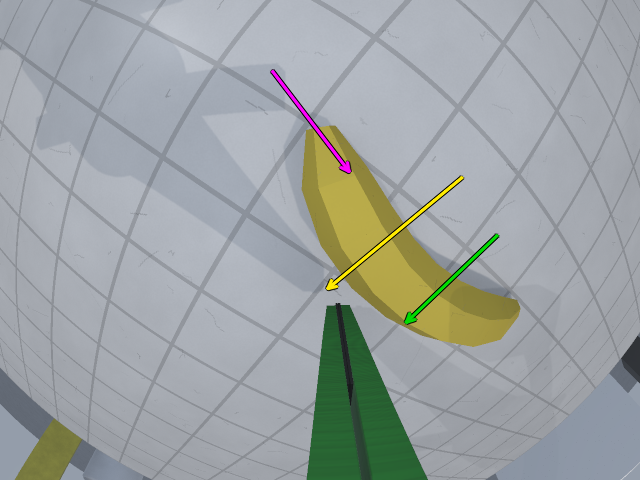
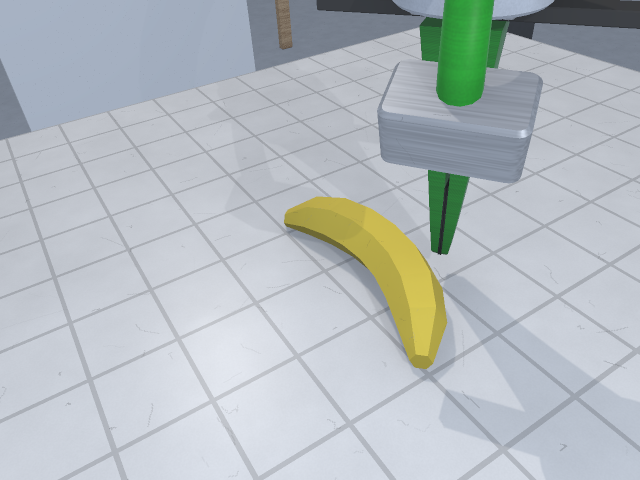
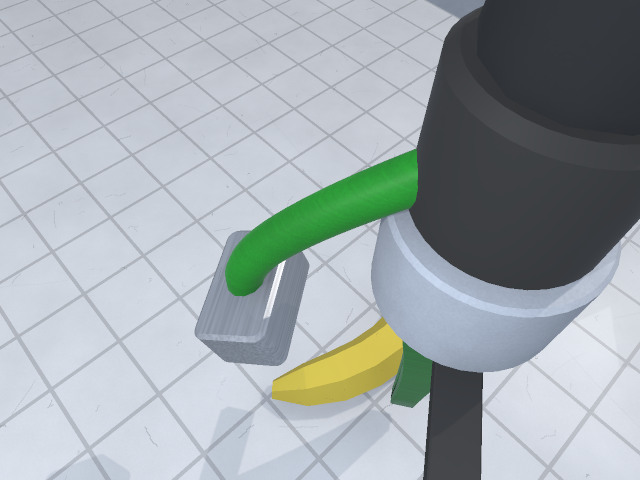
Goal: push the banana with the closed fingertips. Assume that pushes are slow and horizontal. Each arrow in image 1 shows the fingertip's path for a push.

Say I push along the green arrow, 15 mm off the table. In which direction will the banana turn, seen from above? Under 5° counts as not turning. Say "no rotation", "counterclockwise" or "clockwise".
clockwise
